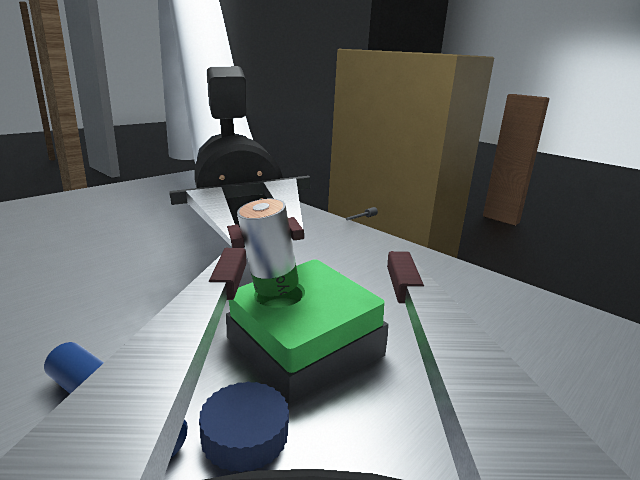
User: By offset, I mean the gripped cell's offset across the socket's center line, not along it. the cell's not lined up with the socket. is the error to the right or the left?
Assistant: to the left
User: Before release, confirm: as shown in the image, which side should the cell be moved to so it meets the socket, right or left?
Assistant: Right
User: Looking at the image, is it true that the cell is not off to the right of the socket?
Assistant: Yes
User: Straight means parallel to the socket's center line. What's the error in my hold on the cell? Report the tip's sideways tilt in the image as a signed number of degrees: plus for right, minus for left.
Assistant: 6°
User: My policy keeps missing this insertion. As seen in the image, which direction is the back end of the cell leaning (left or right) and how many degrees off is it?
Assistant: Left, 6 degrees
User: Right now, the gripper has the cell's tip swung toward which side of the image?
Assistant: Right
